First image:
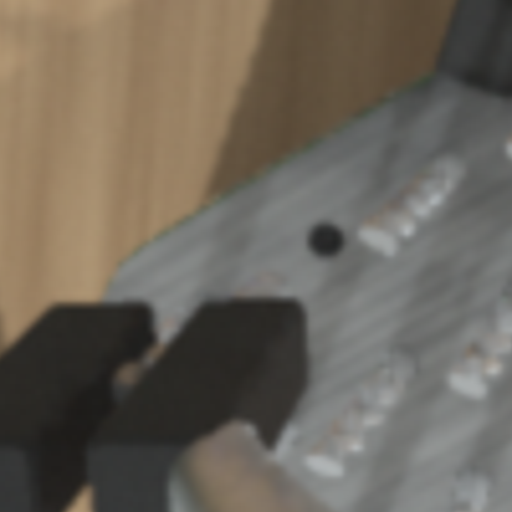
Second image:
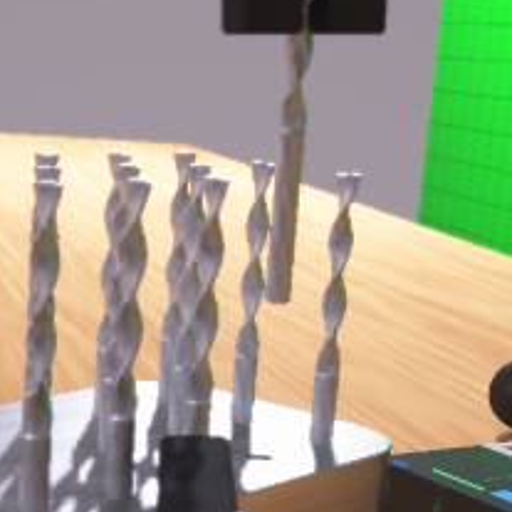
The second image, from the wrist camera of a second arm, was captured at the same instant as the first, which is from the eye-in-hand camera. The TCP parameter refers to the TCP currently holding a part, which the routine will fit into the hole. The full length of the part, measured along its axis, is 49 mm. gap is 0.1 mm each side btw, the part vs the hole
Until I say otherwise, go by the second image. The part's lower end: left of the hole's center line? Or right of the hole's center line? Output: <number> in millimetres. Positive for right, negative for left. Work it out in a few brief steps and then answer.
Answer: Leading end at (277, 302), hole at (260, 457)
Gap along the axis ≈ 20.7 mm
Pushed straight in, it lands at (263, 455)
Its miss has a component of 2.8 px right
Scale that way ≈ 7.51 px/mm
Offset = 2.8 / 7.51 = 0.4 mm
=> 0.4
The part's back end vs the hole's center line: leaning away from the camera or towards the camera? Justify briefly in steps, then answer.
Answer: If it were straight, the part would be seen about 81° from end-on
It's seen about 77° from end-on
Its back end leans 81 - 77 = 4° towards the camera, so its leading end points away from the camera
=> Towards
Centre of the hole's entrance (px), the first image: (325, 240)
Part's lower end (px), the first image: (270, 290)
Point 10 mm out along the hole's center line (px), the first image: (304, 260)
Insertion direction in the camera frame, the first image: [0.06, -0.23, 0.97]
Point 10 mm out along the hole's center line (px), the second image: (266, 384)
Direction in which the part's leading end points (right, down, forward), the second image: [-0.07, 0.94, 0.34]
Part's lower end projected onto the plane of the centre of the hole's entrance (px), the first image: (319, 247)
